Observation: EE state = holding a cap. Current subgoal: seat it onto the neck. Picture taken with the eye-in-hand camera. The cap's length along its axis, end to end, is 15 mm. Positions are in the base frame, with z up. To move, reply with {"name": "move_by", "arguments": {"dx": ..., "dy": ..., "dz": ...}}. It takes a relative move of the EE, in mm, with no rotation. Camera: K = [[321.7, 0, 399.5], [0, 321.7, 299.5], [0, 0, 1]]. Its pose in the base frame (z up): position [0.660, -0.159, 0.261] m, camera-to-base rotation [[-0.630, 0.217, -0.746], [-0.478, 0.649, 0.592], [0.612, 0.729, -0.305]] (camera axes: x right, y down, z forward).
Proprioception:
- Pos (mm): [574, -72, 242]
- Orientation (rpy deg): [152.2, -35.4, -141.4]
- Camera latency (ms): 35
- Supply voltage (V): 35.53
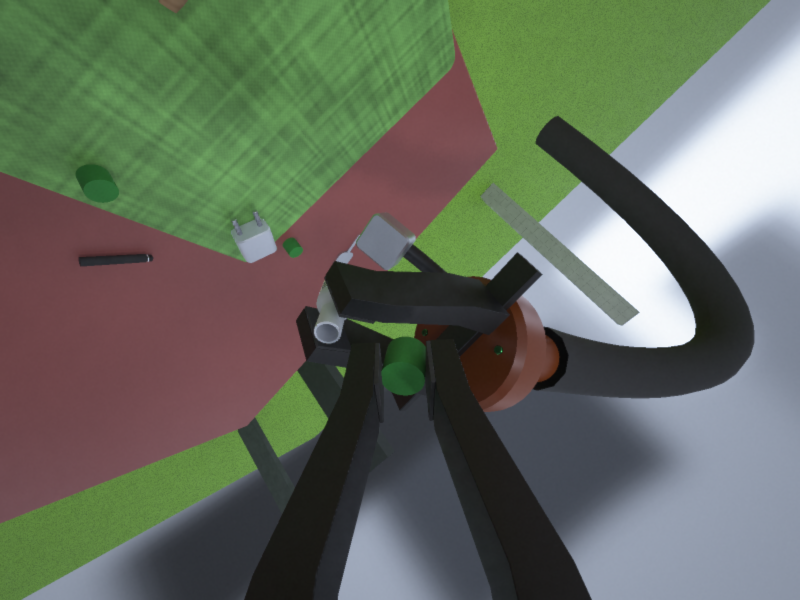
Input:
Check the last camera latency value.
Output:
35 ms
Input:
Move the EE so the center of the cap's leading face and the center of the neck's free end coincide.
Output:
{"name": "move_by", "arguments": {"dx": 21, "dy": 7, "dz": -24}}
